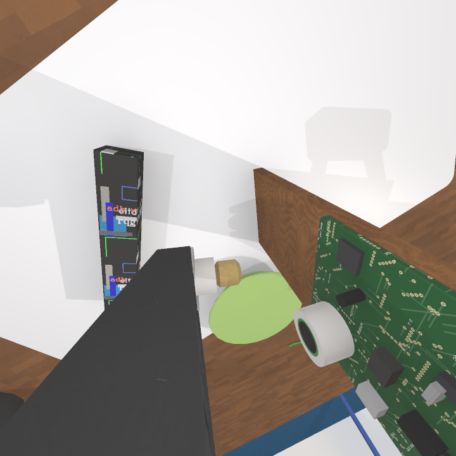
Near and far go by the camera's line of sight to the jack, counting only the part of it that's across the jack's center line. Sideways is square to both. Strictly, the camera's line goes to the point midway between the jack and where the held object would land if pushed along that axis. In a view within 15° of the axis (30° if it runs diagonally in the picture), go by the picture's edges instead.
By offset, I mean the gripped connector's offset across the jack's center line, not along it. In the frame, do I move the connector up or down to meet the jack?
down

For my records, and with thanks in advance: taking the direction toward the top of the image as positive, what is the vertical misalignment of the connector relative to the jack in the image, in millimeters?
+39.8 mm

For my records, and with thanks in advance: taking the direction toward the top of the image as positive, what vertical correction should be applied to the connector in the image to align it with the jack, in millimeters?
-39.8 mm

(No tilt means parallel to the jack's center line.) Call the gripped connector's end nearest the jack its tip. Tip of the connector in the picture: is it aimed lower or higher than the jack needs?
lower

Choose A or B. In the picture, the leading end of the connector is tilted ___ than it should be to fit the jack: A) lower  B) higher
A

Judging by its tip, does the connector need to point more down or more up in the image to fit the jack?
up
